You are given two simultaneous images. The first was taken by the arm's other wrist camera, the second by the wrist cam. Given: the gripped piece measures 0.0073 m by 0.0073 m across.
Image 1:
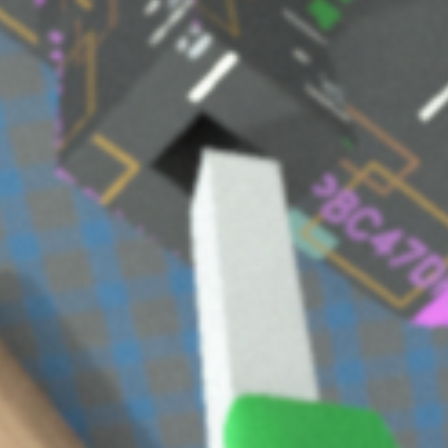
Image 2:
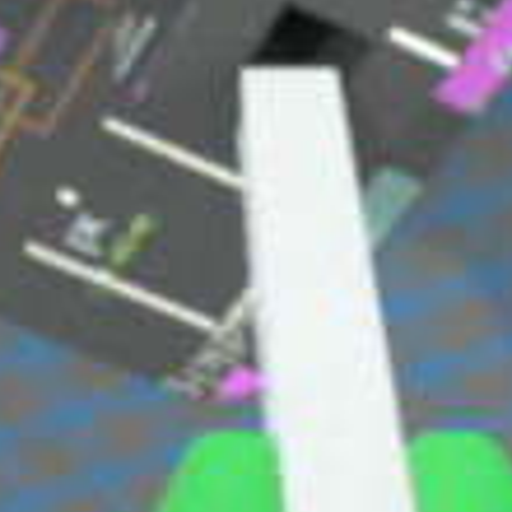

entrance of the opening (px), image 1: (206, 160)

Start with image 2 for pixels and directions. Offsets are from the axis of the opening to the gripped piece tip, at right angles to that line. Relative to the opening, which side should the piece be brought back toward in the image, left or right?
Right
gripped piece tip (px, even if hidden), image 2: (286, 107)
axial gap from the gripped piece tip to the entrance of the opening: 1.5 mm

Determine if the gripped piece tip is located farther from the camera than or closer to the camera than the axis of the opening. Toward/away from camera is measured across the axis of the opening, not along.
farther

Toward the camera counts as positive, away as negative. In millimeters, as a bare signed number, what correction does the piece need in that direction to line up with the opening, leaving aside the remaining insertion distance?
2.8

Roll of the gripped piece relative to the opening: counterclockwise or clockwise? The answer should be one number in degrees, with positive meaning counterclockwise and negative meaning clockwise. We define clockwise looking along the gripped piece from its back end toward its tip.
28.9

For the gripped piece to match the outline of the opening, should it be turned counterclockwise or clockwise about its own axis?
clockwise
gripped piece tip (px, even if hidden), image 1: (234, 184)
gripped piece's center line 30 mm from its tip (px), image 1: (255, 361)
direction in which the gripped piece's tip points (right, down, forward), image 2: [0.01, -0.52, 0.85]
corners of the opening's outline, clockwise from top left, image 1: (202, 109), (263, 155), (210, 209), (149, 166)
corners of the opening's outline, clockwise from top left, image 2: (287, 1), (377, 45), (322, 123), (233, 82)
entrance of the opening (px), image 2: (305, 64)
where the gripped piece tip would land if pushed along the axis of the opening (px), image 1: (232, 177)
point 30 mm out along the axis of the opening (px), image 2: (348, 287)

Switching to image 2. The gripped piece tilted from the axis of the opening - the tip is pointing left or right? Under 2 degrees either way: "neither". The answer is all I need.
neither
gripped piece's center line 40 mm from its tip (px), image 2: (329, 428)
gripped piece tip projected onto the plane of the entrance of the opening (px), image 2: (285, 97)
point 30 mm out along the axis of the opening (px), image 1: (229, 327)
